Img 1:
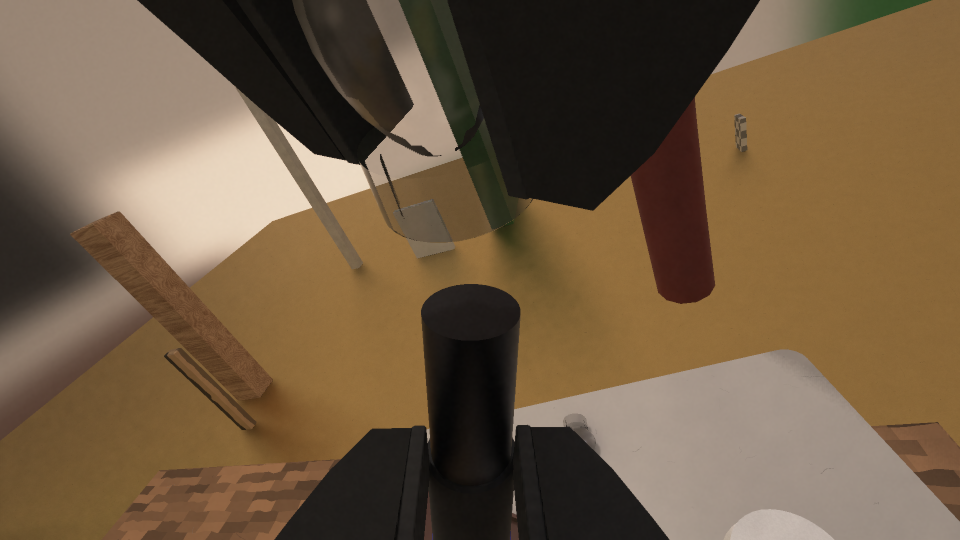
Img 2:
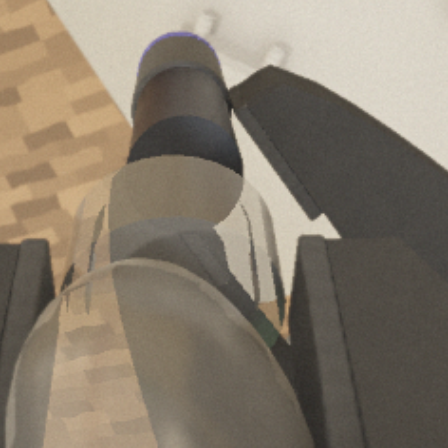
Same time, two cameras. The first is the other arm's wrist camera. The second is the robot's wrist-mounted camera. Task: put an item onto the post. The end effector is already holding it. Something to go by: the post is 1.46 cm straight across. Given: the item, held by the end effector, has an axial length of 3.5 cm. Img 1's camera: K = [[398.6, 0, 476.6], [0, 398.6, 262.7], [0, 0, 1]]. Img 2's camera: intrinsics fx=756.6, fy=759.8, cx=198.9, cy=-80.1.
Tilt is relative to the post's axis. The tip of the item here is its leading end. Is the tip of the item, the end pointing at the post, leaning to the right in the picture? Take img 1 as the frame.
Yes

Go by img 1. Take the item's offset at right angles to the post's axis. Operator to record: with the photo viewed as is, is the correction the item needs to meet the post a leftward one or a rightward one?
Rightward

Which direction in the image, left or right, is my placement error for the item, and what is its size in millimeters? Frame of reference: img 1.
Left, 1.5 mm

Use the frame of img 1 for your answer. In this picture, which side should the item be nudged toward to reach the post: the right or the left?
It should be nudged toward the right.

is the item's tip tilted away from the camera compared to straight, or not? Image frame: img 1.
yes

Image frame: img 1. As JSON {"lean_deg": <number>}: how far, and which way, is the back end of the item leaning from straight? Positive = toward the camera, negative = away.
{"lean_deg": 15}
